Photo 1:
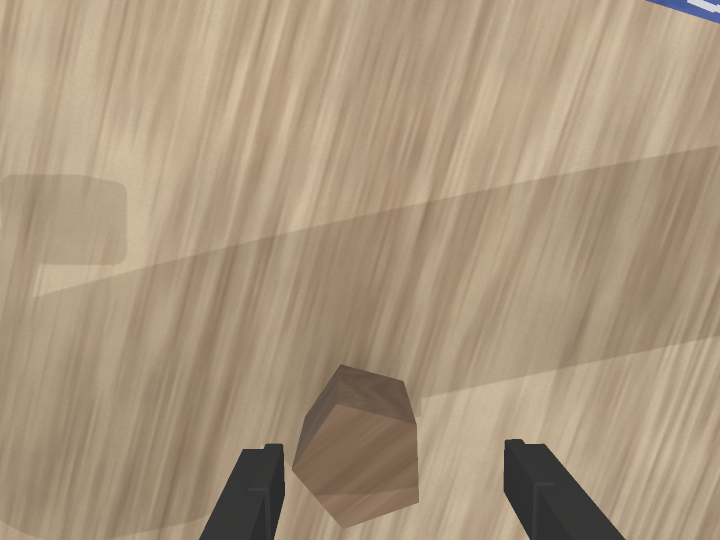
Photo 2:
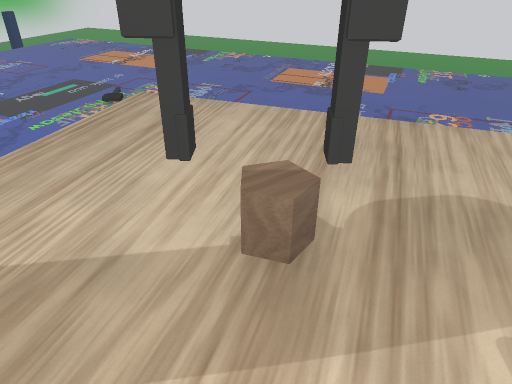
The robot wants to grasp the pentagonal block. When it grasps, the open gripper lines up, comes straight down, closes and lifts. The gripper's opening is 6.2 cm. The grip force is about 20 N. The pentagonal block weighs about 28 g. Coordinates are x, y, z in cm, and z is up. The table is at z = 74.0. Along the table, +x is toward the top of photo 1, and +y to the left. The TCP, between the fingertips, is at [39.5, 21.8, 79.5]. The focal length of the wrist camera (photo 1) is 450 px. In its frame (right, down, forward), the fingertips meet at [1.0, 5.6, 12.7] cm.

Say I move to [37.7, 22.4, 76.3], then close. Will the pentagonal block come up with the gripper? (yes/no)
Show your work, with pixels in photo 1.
Open fingertips: [281, 464] and [454, 461]
Their height above the table: 2.3 cm
Way in: clear.
The fingers overlap it by 1.6 cm from their tips.
Width at the pads: 3.9 cm
Once gripped, the pads press on it about 20° from head-on.
Weight: about 28 g
Center of mass: [360, 437], 0.8 cm horizontally from the middle of where it's gripped
The pads can hold that.
Answer: yes
